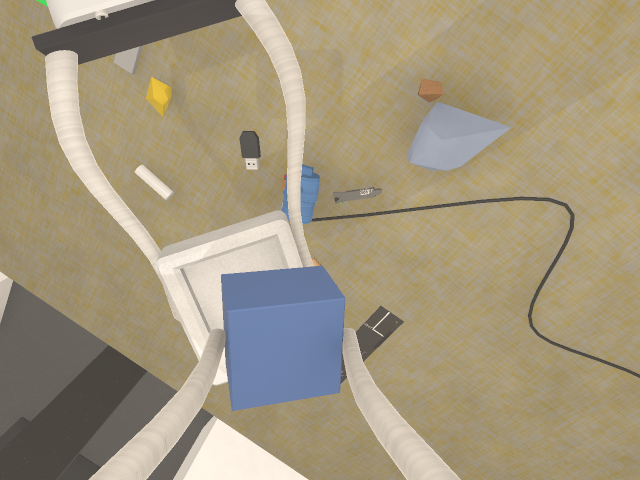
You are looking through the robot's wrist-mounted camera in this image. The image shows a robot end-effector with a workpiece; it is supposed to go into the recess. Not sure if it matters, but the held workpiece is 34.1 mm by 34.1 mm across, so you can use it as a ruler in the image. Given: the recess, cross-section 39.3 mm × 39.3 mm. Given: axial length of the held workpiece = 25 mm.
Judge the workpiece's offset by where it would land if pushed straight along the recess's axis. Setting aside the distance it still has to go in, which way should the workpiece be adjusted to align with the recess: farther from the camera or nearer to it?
Farther
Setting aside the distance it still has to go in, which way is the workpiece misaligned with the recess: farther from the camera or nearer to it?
Nearer
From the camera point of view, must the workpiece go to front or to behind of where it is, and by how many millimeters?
To behind, 7.7 mm
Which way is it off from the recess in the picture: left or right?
Right
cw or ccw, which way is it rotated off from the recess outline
cw
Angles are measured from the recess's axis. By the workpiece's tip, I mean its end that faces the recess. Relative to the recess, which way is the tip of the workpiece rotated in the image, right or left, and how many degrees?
Left, 7 degrees
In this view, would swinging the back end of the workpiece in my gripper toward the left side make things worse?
No
